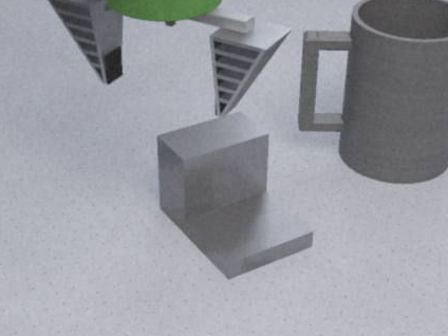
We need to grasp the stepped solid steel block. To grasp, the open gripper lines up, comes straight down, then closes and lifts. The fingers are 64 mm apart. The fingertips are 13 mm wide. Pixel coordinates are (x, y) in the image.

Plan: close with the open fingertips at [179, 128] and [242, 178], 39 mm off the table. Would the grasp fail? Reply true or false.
false
